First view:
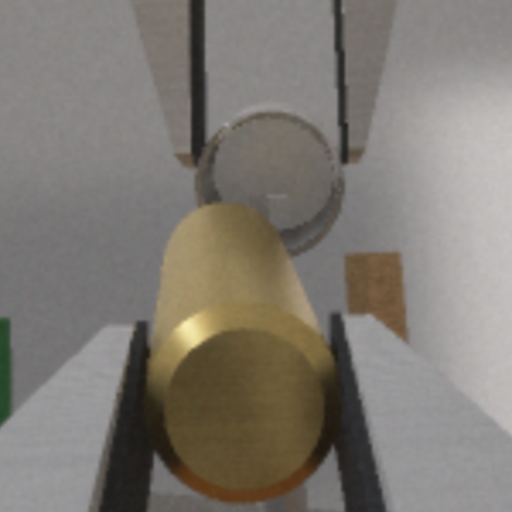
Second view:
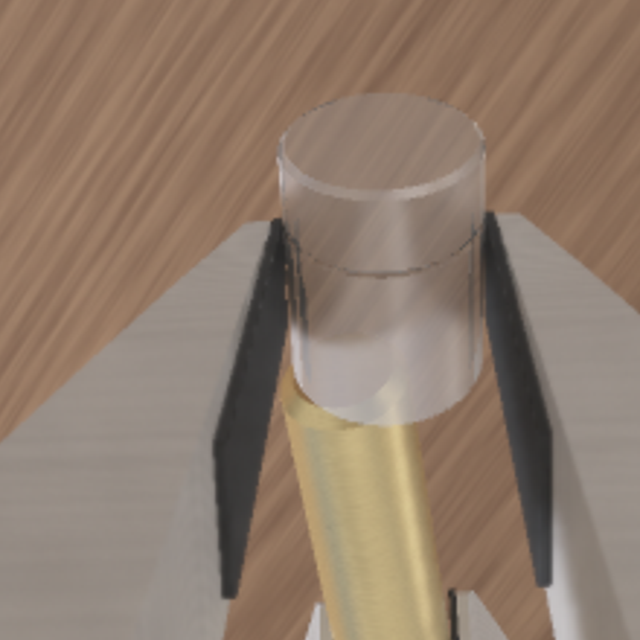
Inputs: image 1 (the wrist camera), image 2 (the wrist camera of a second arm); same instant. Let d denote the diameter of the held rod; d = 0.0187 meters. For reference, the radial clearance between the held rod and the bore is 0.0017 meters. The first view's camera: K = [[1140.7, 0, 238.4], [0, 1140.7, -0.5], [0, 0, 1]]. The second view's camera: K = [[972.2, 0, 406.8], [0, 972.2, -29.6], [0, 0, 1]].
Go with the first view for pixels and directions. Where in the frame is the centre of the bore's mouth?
[269, 185]
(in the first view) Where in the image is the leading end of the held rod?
[225, 261]
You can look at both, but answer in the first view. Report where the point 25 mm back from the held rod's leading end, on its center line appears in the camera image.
[229, 296]
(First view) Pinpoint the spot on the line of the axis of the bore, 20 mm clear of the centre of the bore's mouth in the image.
[263, 202]
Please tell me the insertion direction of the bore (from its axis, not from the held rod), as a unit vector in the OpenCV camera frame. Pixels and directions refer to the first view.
[0.07, 0.04, 1.00]
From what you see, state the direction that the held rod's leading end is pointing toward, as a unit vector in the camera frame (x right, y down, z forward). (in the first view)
[-0.04, 0.04, 1.00]
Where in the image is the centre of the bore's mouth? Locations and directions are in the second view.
[388, 351]
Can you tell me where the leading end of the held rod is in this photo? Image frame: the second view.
[342, 368]
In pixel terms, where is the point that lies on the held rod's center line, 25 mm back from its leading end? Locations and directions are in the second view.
[366, 498]
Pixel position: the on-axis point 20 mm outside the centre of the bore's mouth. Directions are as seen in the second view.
[391, 469]
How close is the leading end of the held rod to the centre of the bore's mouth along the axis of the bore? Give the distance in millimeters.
11.6 mm
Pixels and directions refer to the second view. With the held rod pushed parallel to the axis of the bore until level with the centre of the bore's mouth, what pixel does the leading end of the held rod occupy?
[339, 302]
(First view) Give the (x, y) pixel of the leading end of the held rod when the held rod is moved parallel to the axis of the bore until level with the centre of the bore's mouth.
[230, 247]
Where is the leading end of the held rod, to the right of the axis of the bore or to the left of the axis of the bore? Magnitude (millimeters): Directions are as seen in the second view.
Left, 6.3 mm
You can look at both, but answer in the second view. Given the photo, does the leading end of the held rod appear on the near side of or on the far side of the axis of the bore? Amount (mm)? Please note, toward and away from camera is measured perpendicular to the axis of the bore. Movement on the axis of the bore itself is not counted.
Far side, 10.3 mm
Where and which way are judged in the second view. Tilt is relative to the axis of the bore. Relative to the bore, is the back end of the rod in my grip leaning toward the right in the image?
Yes
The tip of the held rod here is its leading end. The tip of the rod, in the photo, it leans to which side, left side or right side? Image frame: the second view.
left
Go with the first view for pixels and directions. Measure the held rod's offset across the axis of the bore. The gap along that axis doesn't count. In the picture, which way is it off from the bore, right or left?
left
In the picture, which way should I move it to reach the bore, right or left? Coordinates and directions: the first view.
right
